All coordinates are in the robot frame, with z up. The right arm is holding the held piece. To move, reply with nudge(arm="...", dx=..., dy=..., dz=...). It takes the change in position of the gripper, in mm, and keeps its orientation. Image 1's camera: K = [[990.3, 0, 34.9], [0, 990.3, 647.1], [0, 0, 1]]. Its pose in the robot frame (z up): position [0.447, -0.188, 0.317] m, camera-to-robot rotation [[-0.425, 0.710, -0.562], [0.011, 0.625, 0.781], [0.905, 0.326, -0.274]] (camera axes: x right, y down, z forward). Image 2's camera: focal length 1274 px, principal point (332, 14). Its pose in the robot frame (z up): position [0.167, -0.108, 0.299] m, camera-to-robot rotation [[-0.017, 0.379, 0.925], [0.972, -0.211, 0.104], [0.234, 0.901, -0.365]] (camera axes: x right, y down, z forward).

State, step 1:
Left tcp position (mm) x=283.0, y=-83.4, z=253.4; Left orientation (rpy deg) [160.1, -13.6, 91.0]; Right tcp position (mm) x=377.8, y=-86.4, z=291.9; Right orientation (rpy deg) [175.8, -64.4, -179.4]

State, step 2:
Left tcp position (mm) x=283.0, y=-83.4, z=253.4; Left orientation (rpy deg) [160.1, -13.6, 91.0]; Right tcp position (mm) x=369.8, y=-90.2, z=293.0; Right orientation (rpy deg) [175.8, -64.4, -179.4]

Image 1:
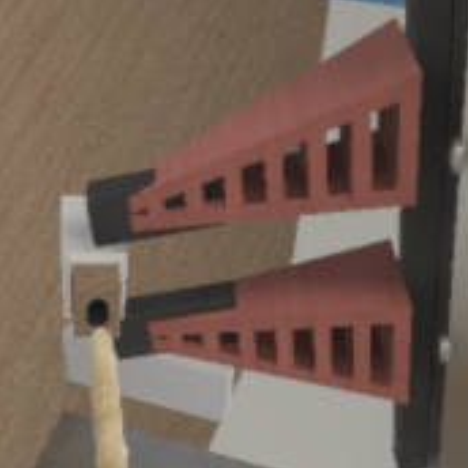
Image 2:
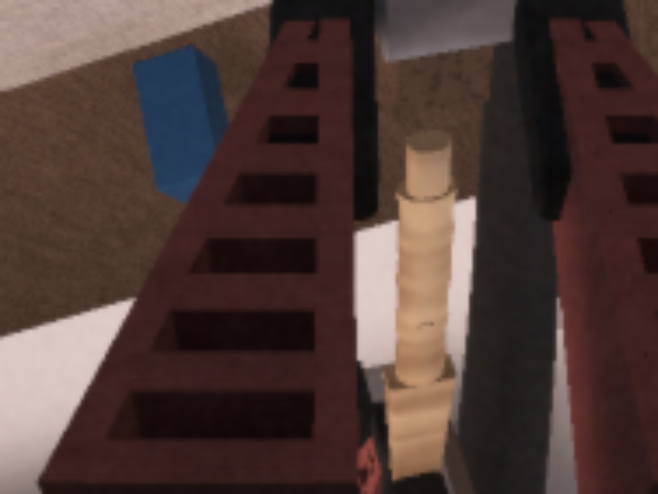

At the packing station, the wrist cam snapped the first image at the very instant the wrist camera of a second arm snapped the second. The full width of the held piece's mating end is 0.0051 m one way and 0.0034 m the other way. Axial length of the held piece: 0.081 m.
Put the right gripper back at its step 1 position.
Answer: nudge(arm="right", dx=8.0, dy=3.8, dz=-1.1)
